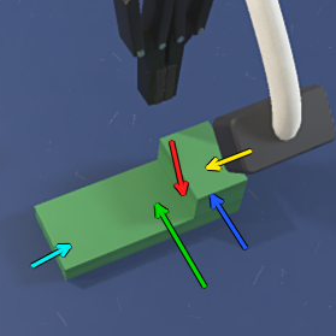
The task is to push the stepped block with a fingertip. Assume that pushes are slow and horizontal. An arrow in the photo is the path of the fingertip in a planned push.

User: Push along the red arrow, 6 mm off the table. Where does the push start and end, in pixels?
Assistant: From (171, 142) to (183, 193)

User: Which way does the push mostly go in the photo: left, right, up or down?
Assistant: down

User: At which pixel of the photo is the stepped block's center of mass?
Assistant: (157, 196)

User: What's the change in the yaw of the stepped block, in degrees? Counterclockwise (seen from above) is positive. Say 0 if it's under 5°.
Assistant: -21
